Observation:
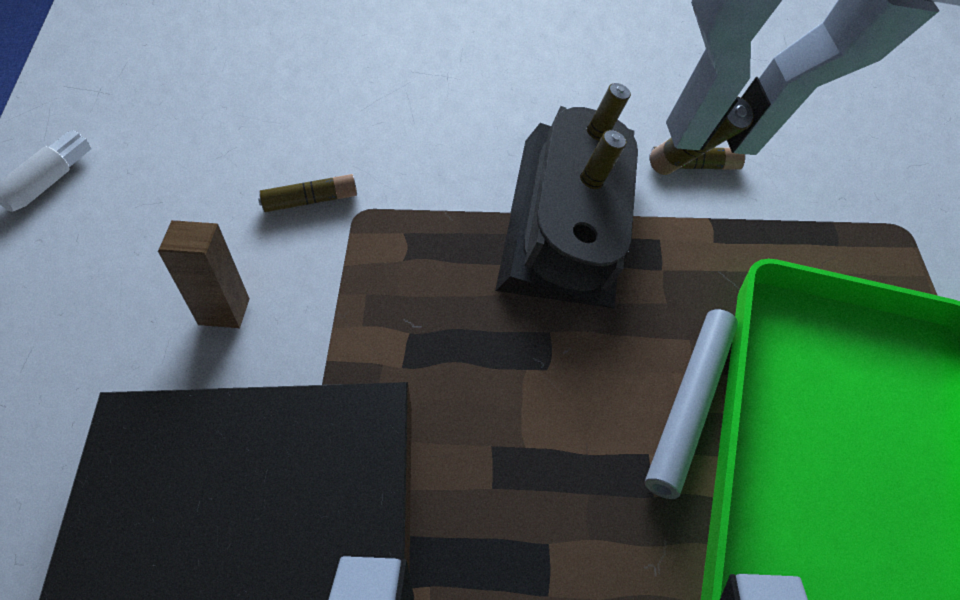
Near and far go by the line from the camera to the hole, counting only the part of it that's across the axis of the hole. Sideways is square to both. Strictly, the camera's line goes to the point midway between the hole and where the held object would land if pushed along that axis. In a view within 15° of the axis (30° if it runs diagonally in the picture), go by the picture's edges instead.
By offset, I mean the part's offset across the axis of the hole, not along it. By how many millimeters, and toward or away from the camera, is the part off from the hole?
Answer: 1.4 mm toward the camera.
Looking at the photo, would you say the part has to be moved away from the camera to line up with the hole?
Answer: Yes
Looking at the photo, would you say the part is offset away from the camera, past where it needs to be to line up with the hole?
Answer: No
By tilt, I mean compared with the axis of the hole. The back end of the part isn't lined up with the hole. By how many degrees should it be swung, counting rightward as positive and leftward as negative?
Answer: -14°
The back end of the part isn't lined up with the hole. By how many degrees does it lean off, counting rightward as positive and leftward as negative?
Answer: +14°
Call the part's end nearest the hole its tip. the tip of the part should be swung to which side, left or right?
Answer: right
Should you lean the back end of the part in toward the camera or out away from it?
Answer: away
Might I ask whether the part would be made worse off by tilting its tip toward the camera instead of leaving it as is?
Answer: No
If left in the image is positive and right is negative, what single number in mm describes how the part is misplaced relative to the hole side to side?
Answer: -10.0 mm
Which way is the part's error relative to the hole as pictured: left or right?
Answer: Right
